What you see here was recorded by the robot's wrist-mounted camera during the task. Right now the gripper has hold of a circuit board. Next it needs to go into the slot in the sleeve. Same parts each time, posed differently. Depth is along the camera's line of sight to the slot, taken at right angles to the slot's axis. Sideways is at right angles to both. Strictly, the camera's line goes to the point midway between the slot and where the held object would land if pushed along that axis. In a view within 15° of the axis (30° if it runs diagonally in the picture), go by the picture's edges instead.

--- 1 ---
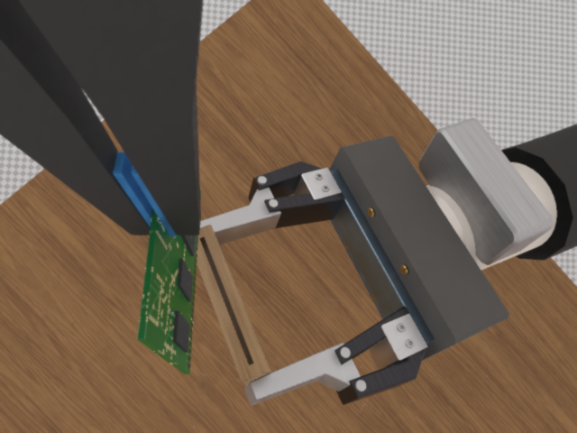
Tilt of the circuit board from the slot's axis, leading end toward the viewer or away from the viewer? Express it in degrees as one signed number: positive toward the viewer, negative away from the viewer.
+2
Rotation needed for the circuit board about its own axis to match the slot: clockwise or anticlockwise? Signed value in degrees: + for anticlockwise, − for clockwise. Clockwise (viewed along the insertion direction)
+22
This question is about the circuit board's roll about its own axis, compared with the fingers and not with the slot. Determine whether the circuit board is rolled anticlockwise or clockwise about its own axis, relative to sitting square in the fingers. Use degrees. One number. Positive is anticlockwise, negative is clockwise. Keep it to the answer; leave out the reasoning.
+2
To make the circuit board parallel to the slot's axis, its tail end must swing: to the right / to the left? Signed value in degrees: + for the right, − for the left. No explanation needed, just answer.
-1
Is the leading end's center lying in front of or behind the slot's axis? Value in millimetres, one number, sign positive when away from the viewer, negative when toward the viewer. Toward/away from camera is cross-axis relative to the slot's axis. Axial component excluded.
-4.9

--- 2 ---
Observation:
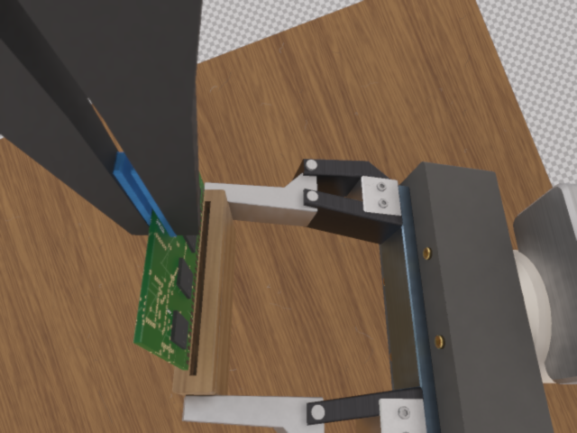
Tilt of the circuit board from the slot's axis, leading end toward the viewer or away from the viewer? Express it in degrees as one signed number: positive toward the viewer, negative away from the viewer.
0
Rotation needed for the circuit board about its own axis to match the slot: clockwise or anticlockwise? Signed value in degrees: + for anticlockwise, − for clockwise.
0
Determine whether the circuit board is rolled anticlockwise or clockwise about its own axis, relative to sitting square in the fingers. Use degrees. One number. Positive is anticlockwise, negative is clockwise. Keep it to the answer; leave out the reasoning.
0
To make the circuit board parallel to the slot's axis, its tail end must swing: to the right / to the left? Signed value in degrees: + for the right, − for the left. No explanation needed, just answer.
0
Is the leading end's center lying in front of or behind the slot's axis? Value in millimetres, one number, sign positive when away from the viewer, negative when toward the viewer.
0.0

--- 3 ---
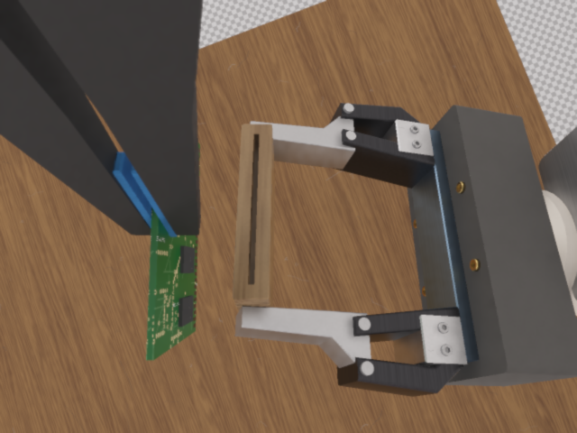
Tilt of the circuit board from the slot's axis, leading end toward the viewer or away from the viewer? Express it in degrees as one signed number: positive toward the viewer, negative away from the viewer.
-18
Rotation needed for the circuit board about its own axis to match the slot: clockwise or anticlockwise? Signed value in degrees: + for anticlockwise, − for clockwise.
0
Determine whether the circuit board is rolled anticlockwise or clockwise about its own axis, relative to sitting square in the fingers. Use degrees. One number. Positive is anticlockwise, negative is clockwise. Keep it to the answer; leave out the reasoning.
0
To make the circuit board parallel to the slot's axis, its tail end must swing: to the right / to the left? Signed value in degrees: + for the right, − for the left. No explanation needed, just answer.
+5
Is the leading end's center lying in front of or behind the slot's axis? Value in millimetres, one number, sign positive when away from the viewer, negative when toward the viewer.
-11.4

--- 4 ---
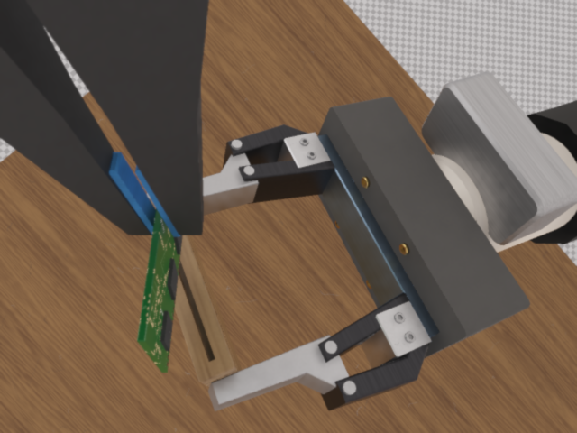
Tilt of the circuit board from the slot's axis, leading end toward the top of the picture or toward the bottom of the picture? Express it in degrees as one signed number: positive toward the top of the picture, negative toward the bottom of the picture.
-1
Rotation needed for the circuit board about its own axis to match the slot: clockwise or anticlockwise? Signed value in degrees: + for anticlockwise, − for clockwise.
+24
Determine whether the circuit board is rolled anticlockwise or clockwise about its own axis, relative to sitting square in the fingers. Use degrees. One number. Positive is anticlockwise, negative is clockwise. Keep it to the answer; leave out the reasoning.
0
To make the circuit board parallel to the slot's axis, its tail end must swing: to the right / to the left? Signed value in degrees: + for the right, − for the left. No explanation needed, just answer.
-8
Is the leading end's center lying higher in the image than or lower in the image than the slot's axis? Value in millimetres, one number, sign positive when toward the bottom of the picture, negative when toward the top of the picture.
+3.3

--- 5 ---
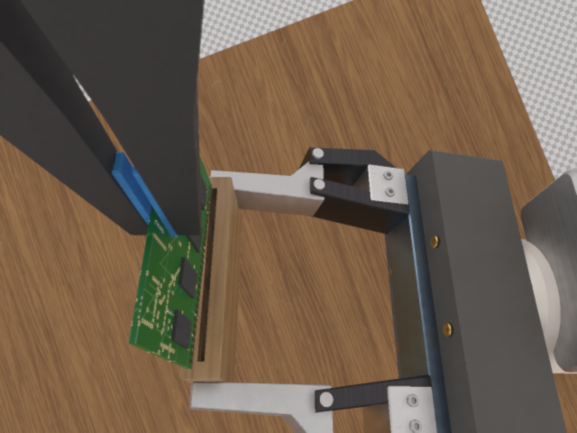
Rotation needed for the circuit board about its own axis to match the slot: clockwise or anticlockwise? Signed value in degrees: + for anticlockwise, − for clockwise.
+2
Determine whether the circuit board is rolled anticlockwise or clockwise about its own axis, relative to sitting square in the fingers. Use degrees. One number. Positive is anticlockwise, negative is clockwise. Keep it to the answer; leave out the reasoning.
-2
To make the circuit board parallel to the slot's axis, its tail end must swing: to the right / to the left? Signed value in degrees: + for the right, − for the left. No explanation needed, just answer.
+2
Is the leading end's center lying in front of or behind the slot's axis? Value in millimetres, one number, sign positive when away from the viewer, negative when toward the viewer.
-2.5

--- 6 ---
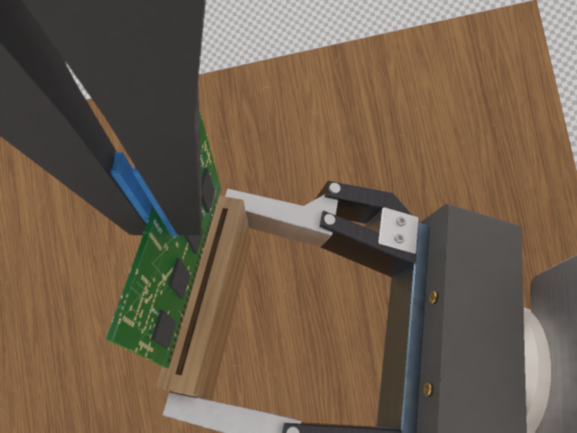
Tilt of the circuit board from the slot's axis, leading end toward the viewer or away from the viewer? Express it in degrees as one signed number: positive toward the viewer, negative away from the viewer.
0
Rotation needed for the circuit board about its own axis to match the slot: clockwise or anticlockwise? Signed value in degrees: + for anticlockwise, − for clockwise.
0
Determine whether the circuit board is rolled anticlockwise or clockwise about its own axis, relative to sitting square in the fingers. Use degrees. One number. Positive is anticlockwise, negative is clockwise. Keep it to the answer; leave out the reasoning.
-11
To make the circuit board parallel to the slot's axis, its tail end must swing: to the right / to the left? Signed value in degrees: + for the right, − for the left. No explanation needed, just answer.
0
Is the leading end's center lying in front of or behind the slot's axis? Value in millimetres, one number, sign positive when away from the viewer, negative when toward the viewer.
-0.1

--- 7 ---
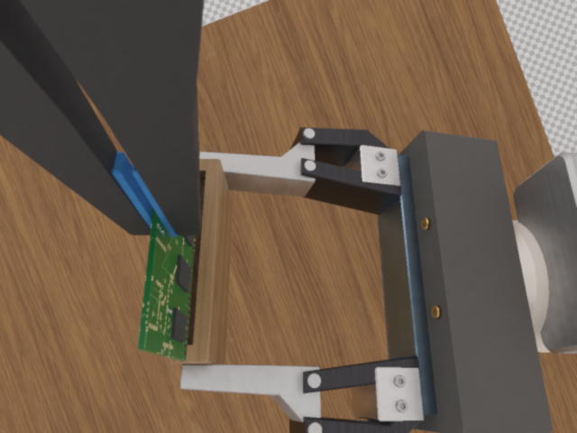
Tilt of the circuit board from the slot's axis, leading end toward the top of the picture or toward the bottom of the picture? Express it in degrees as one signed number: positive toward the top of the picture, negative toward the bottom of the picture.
+1
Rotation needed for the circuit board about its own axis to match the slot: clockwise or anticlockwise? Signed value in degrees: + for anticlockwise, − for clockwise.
0
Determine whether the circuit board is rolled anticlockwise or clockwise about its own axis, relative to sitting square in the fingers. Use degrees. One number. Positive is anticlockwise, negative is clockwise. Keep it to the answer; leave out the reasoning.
0
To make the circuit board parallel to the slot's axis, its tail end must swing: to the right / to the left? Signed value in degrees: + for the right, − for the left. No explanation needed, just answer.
-2
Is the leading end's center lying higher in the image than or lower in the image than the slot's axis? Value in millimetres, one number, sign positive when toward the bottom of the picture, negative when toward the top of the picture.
+5.3

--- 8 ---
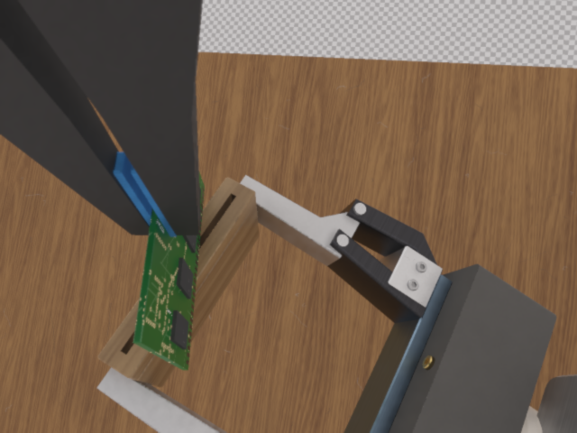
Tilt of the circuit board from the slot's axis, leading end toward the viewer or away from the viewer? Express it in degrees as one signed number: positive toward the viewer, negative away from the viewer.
+1
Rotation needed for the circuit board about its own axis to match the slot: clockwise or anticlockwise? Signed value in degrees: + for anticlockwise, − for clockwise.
-29
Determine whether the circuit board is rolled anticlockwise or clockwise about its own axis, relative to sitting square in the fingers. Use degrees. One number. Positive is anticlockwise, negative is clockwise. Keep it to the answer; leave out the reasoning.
0
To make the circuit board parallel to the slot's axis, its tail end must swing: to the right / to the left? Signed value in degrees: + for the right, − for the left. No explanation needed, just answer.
+1
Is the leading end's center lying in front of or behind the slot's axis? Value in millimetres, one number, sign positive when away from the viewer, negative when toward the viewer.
-3.5
